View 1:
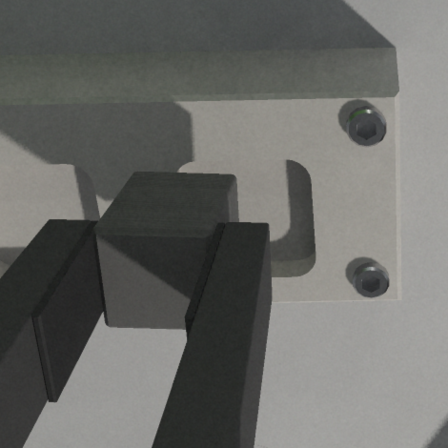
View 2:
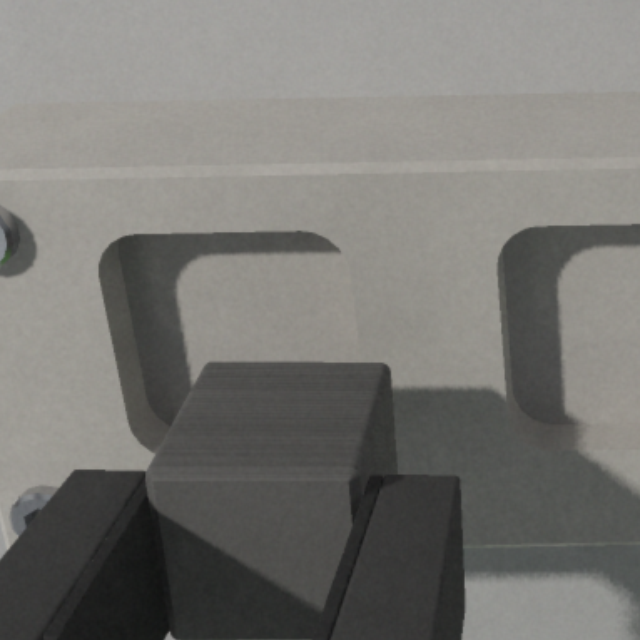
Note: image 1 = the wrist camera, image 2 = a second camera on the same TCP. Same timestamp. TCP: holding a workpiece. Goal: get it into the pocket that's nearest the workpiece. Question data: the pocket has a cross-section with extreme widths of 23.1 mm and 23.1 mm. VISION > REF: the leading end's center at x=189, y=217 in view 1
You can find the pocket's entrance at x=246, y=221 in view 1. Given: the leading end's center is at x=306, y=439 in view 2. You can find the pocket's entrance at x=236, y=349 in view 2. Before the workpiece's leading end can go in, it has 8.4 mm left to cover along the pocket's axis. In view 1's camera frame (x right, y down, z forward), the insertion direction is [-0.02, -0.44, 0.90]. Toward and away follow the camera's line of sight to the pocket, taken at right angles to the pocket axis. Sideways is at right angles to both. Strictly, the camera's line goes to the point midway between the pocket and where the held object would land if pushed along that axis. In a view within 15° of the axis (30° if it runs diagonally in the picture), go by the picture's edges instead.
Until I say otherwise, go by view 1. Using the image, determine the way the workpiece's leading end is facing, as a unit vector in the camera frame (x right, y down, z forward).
[0.01, -0.42, 0.91]
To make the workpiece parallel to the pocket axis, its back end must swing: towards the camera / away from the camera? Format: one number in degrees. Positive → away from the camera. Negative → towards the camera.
1
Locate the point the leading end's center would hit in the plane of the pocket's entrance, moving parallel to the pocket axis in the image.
x=199, y=193
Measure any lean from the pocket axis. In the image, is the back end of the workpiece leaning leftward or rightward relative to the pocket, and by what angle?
Leftward, 2°
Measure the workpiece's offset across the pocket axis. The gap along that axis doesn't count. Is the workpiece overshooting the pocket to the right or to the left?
left
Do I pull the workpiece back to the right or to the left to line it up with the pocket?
right
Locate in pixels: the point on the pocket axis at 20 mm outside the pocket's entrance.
x=228, y=284
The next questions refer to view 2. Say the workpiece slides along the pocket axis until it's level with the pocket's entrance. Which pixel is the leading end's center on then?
x=324, y=399
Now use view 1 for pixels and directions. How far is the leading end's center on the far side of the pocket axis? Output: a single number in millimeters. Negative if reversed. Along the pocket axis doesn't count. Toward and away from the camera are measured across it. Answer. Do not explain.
-2.1
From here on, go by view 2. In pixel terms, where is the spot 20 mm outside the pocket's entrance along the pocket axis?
x=175, y=446
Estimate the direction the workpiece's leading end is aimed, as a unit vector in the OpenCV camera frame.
[-0.05, -0.46, 0.88]
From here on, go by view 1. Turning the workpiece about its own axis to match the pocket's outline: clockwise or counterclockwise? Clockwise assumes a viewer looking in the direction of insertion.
Counterclockwise
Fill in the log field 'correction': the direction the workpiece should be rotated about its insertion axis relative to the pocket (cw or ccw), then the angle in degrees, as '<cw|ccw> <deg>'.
ccw 2
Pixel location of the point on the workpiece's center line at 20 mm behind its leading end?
x=156, y=281
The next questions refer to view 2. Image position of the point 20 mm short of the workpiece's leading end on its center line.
x=261, y=559
